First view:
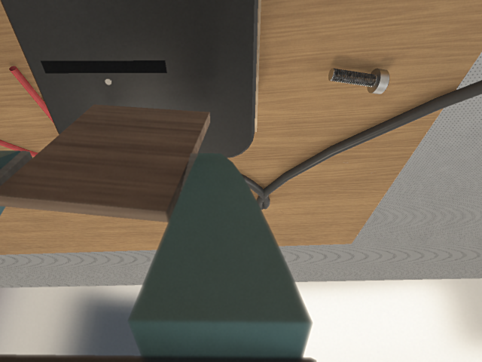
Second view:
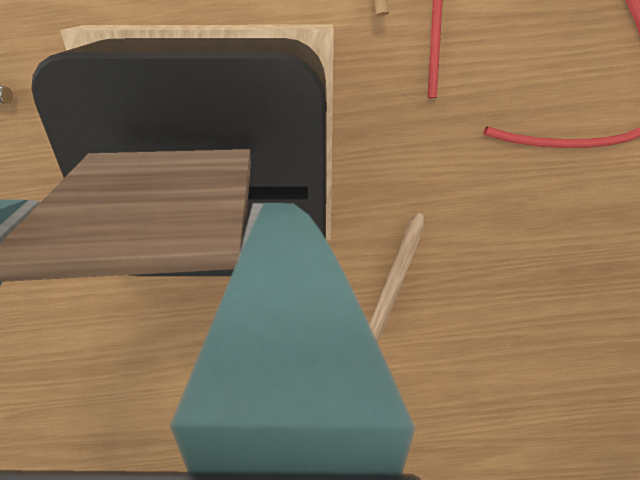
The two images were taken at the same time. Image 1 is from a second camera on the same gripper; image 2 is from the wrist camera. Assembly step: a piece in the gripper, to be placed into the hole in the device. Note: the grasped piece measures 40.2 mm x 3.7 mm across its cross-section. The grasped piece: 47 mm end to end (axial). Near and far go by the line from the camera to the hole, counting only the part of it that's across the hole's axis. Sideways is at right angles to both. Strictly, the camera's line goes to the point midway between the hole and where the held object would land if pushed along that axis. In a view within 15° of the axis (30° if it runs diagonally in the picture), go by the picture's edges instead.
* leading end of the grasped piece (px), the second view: (172, 157)
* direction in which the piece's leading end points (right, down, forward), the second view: [-0.11, -0.55, 0.83]
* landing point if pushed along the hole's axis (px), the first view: (156, 105)
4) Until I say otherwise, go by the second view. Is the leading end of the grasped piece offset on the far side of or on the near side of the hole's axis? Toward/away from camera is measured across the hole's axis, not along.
near side
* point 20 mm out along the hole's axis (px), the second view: (224, 229)
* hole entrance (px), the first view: (104, 67)
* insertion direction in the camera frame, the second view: [0.00, -0.55, 0.83]
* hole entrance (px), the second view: (238, 193)
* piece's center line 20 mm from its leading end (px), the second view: (154, 192)
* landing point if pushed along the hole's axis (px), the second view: (179, 149)
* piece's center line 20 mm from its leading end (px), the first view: (128, 144)
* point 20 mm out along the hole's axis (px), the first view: (79, 91)
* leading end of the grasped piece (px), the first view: (152, 112)
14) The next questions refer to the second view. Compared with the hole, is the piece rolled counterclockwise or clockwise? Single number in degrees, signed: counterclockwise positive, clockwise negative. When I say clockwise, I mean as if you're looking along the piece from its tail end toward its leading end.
-1
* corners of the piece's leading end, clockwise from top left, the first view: (94, 104), (209, 111), (210, 121), (97, 114)
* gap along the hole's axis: 6.2 mm
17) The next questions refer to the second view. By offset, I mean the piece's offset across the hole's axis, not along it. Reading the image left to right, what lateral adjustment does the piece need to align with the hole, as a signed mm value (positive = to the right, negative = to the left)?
+19.6 mm
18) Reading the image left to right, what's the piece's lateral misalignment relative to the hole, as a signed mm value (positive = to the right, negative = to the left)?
-19.6 mm
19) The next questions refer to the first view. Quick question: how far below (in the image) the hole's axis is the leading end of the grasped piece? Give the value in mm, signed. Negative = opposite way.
13.4
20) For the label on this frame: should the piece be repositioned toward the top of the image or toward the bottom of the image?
Top
